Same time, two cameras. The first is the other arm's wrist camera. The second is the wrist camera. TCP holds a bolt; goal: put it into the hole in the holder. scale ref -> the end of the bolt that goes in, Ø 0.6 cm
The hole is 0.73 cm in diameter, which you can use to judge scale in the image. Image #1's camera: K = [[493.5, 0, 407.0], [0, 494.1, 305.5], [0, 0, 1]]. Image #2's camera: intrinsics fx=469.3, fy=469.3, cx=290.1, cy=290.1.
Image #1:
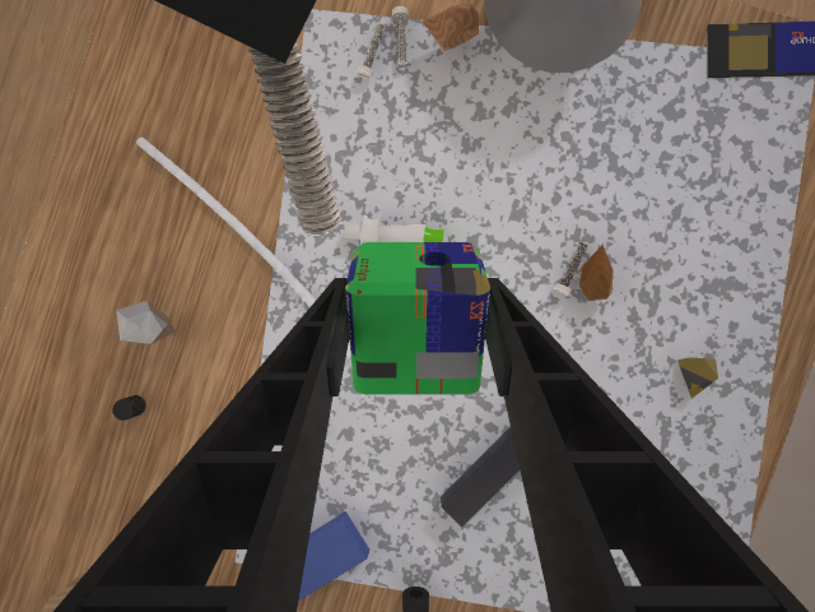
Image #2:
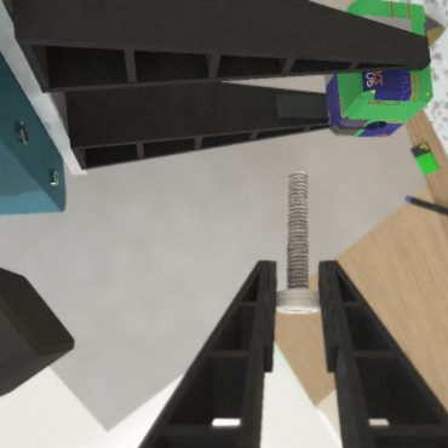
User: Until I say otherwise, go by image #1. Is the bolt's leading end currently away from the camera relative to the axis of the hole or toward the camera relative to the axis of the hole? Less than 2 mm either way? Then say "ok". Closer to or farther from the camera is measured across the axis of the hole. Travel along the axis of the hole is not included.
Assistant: Toward

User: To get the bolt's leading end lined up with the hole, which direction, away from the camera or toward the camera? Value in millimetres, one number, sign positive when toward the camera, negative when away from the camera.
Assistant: -34.5

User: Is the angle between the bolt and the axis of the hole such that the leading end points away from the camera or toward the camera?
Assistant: Away

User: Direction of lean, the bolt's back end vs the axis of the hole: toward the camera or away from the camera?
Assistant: Toward

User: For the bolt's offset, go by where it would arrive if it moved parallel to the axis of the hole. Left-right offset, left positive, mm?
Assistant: 20.0 mm

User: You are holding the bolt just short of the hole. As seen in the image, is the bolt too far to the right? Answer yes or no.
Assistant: No

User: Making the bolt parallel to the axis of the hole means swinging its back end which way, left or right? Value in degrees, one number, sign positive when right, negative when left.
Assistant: 8
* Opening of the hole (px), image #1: (434, 258)
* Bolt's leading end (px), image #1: (322, 225)
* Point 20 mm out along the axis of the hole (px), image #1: (437, 172)
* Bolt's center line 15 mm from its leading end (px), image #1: (294, 122)
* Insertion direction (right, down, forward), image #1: [0.00, 0.85, 0.53]
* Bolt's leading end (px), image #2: (297, 176)
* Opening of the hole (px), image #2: (376, 125)
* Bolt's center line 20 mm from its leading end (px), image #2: (297, 246)
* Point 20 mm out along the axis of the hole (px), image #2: (382, 184)
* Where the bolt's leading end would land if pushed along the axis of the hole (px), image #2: (290, 94)
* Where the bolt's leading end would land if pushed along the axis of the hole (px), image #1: (334, 351)

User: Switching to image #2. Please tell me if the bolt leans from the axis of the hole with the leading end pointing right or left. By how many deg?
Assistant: Right, 4 degrees
